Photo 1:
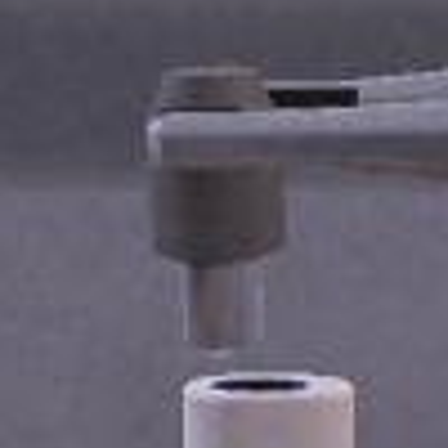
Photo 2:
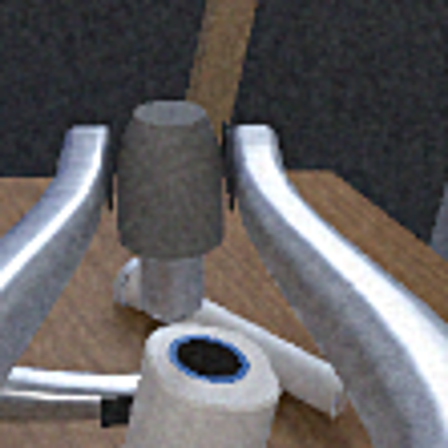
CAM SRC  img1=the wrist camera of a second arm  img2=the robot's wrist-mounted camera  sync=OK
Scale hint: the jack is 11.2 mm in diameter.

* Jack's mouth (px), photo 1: (259, 385)
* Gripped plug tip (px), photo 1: (225, 348)
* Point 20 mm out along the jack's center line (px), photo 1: (259, 239)
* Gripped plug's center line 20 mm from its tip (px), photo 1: (217, 198)
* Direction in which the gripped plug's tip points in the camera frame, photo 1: [0.04, 0.92, 0.39]
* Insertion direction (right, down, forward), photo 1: [0.00, 0.98, 0.20]
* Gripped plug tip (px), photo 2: (171, 310)
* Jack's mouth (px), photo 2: (208, 358)
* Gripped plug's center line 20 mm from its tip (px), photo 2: (170, 201)
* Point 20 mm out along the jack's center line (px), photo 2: (233, 253)
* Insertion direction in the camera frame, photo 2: [-0.18, 0.93, 0.32]
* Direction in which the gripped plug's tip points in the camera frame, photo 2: [0.02, 0.95, 0.32]
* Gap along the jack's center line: 5.9 mm
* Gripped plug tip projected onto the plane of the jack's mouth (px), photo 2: (164, 340)
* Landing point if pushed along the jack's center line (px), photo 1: (225, 392)
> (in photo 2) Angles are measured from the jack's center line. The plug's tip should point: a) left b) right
a
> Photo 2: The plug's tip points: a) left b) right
b
